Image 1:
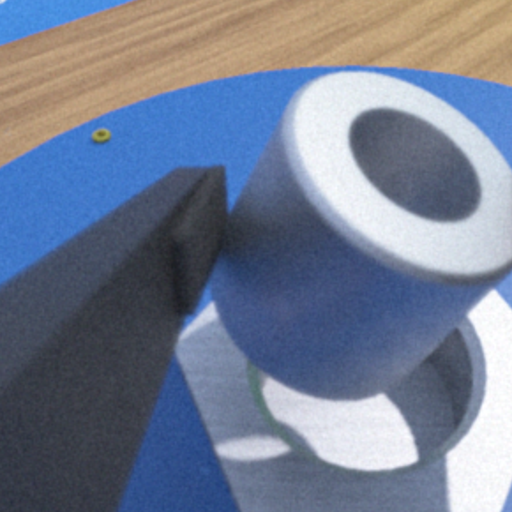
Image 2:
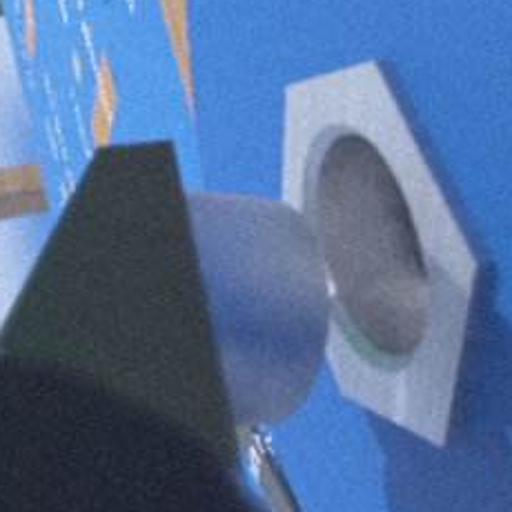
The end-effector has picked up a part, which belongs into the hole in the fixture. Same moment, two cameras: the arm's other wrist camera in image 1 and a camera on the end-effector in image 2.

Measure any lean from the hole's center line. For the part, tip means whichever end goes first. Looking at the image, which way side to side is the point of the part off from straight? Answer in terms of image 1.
Left
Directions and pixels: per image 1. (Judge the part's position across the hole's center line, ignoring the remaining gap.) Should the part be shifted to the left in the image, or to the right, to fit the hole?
It should be shifted to the right.
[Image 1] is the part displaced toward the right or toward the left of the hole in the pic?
toward the left
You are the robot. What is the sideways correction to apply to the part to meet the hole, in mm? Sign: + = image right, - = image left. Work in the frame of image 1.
+8.7 mm
